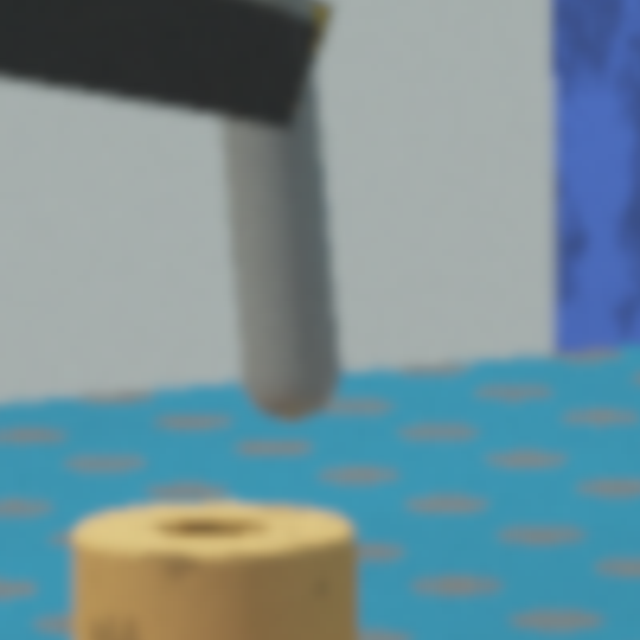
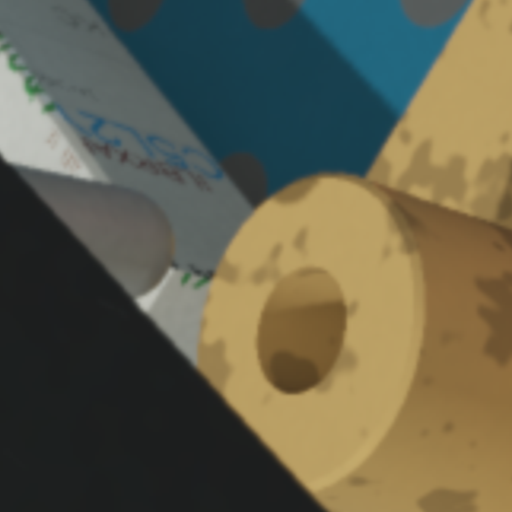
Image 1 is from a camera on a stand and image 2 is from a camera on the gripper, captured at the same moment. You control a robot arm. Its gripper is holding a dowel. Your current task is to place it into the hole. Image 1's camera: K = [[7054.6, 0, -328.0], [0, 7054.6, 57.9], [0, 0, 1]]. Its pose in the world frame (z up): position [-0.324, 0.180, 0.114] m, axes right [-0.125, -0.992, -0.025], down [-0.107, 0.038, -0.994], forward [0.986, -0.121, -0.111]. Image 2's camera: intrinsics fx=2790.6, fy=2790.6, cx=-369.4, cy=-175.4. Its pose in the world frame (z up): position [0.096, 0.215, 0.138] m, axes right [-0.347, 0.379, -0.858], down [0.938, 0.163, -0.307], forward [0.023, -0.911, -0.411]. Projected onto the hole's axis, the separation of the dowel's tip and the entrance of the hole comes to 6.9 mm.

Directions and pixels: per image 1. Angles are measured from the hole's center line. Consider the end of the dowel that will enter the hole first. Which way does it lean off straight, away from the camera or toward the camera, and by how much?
Toward the camera, 3°

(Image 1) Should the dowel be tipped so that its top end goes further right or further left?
right
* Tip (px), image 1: (295, 420)
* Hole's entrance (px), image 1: (213, 527)
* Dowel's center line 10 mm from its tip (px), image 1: (282, 264)
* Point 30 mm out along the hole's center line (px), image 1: (206, 61)
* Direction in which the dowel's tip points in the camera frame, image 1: [0.09, 1.00, 0.05]
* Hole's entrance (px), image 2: (300, 329)
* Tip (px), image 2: (159, 253)
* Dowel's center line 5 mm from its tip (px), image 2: (90, 238)
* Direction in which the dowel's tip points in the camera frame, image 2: [0.86, 0.23, 0.46]
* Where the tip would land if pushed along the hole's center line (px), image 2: (253, 282)
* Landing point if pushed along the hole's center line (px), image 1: (297, 526)
